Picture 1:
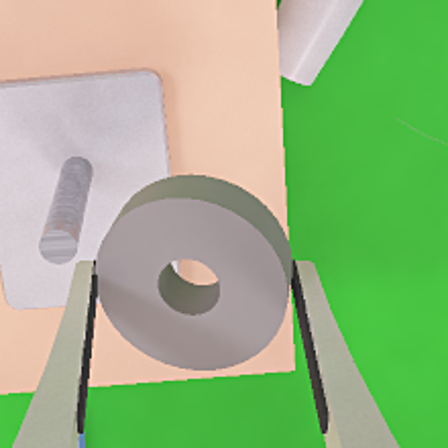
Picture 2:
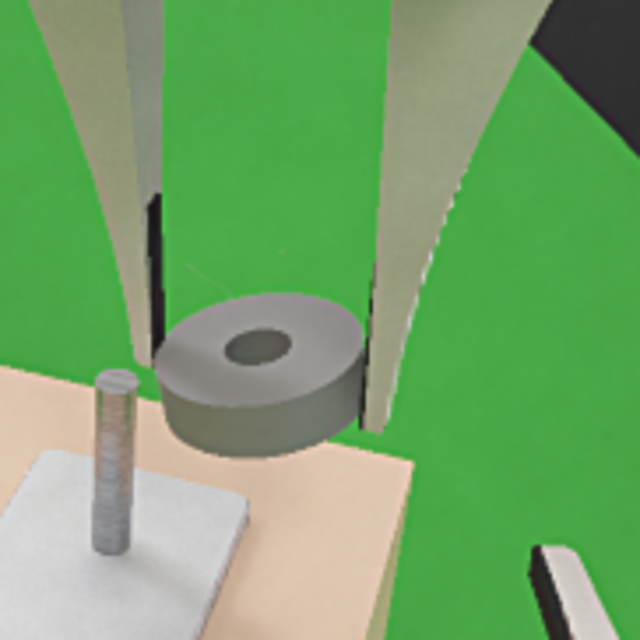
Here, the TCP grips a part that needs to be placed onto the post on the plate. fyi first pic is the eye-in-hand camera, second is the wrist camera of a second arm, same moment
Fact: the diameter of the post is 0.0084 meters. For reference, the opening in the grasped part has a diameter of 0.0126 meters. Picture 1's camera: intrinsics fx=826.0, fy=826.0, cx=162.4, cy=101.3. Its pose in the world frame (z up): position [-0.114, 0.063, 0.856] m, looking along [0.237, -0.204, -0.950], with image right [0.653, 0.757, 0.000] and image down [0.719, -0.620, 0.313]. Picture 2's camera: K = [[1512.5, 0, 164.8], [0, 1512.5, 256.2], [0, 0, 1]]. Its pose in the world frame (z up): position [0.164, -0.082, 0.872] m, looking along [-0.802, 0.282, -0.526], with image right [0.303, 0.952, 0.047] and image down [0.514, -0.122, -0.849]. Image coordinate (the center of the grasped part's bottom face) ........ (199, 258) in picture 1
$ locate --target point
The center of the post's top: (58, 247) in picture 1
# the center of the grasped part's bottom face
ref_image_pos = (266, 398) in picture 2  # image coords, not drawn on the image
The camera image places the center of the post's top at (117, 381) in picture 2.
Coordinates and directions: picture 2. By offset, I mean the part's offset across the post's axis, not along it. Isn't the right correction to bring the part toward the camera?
No
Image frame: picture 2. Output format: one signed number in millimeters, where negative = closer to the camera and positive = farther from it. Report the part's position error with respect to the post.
-9.9
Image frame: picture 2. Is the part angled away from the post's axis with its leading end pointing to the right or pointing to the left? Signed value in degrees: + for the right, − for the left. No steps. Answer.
13
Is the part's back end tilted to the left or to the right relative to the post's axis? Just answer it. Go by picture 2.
left
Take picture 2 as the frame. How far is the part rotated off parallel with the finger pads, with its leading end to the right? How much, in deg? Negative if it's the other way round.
13
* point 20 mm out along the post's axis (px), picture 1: (45, 296)
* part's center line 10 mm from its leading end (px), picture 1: (190, 283)
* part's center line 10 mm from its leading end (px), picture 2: (258, 353)
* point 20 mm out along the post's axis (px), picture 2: (120, 295)
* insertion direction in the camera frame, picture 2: [-0.05, 0.85, 0.53]
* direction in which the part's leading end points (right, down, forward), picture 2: [0.17, 0.87, 0.46]
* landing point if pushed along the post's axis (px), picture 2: (263, 422)
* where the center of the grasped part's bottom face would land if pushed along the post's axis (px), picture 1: (198, 245)
